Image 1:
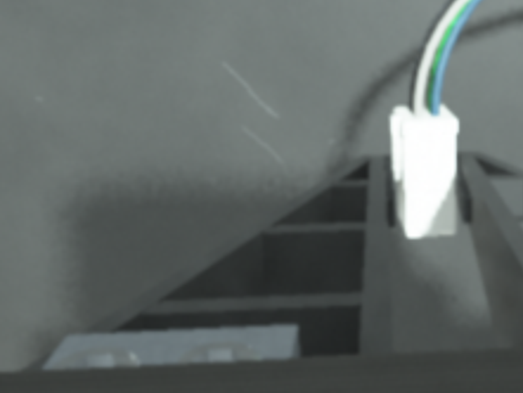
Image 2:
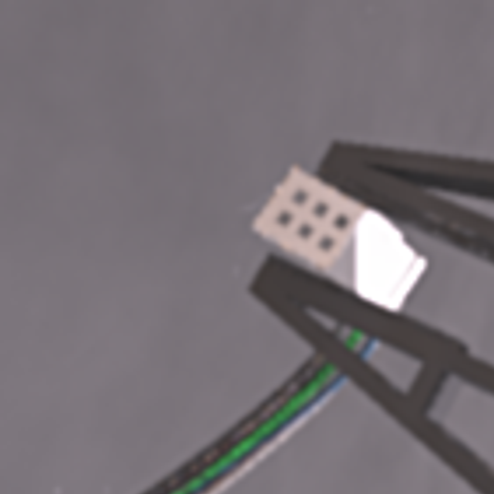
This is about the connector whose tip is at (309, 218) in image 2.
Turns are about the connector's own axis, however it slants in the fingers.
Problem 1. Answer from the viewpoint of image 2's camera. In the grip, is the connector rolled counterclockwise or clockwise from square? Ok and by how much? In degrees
6 degrees clockwise
